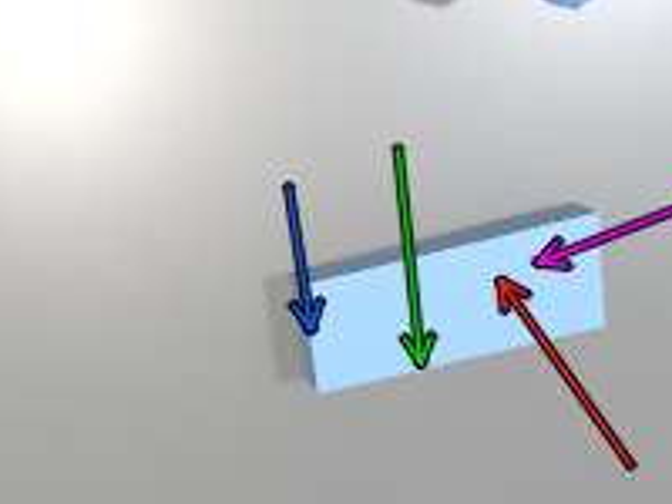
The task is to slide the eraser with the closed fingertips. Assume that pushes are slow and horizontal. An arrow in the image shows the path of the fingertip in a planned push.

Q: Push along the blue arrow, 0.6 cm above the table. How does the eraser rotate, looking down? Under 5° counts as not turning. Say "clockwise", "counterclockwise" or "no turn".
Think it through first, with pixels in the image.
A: The push goes from (288, 186) to (311, 329).
In the image, it goes mostly down.
The center of mass is at (444, 299).
The push's line passes left of the center of mass.
Pushing down, left of the center of mass, turns it counterclockwise.
Answer: counterclockwise
